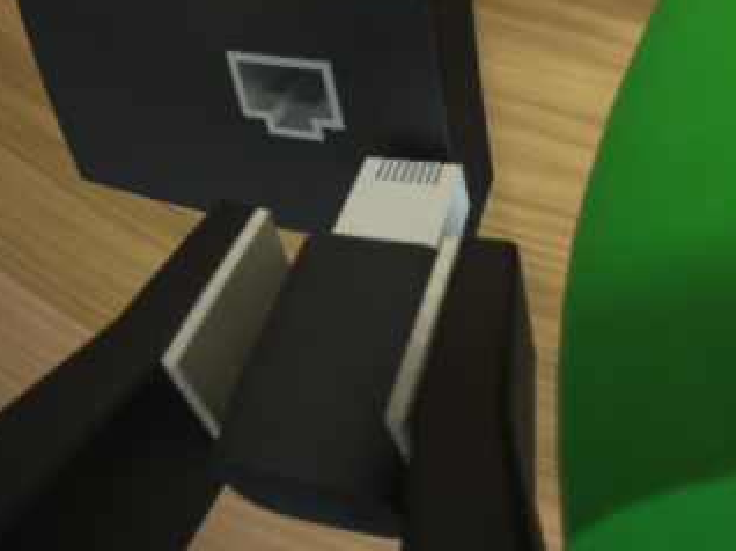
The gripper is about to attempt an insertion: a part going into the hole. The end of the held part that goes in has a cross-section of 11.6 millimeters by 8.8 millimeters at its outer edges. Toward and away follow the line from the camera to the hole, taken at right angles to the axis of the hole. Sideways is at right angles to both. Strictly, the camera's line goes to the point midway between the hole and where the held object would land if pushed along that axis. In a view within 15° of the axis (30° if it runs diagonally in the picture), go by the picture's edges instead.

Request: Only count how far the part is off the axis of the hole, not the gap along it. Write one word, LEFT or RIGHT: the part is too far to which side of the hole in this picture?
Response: RIGHT

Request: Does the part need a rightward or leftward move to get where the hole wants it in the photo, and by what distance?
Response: Leftward, 19.4 mm

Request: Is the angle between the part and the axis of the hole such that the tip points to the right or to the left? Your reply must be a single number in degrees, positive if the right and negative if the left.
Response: -2

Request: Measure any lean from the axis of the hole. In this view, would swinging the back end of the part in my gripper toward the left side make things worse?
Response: No
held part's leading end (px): (418, 181)
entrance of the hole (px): (284, 90)
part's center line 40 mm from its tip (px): (317, 477)
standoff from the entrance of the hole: 2.5 mm
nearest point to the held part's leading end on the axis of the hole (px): (275, 101)
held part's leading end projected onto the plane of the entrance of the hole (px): (423, 168)
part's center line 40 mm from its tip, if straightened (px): (302, 468)
